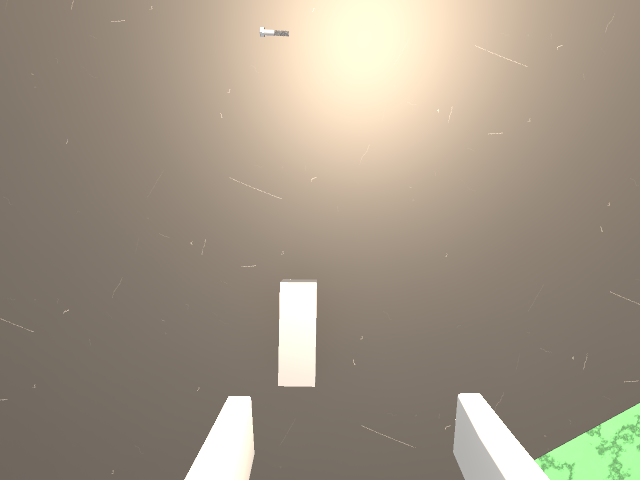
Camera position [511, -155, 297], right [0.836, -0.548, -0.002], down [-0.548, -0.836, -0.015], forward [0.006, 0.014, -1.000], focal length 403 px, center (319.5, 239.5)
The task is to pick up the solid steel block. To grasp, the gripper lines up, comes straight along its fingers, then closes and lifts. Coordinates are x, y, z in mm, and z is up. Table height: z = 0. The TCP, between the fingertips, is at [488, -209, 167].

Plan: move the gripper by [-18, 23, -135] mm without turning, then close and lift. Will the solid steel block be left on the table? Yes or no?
Yes

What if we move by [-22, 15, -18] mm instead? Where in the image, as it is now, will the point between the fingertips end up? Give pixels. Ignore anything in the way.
[277, 403]

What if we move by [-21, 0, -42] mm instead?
[303, 409]

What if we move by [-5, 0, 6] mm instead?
[341, 443]
